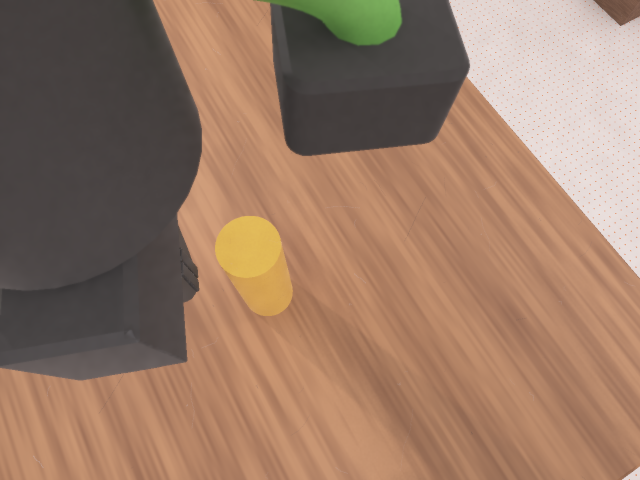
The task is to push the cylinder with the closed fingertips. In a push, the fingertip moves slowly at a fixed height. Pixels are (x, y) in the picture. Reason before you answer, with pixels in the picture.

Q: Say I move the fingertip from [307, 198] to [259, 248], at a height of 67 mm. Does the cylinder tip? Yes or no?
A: Center of mass: [259, 272]
The push is 67 mm up, and the edge of the base is 14 mm past the center of mass.
Tipping takes table friction over about 0.2, and most tables have more.
Answer: Yes
